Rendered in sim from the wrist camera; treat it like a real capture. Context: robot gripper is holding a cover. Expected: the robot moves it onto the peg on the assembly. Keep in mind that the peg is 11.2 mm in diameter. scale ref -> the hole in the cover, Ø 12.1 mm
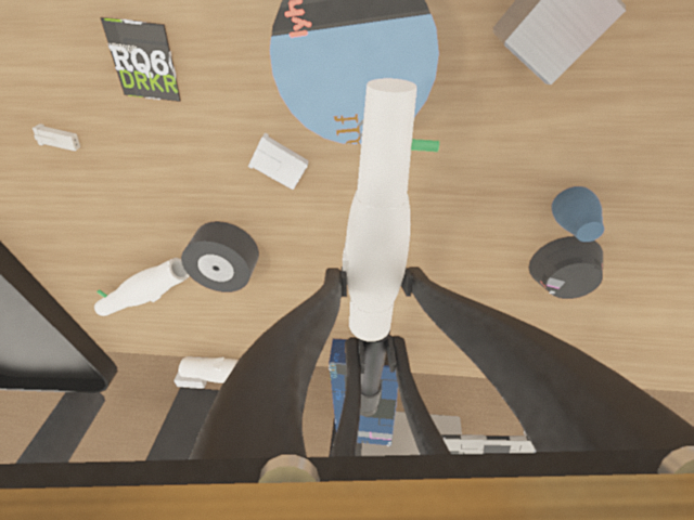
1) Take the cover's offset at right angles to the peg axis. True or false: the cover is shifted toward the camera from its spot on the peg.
True
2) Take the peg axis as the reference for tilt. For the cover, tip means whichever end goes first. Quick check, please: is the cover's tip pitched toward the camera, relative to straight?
Yes
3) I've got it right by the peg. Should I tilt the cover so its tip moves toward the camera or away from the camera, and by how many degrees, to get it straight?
Tip away from the camera, 11°
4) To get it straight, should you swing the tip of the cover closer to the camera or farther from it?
farther
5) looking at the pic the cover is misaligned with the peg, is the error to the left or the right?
to the left
